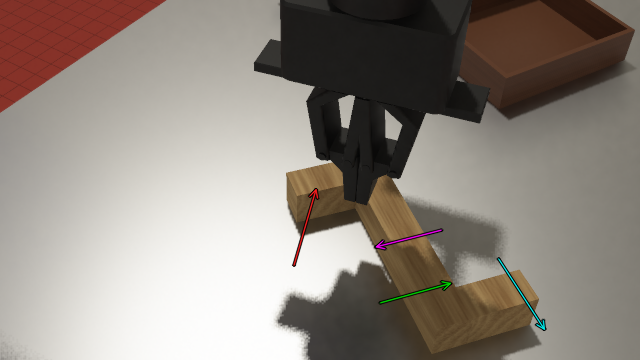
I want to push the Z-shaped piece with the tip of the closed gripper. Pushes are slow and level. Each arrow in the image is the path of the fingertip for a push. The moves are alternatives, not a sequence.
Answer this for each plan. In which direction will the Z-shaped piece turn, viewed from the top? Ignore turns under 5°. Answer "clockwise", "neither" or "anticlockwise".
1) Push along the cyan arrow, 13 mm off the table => clockwise
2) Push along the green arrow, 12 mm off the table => anticlockwise
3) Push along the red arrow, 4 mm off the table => clockwise
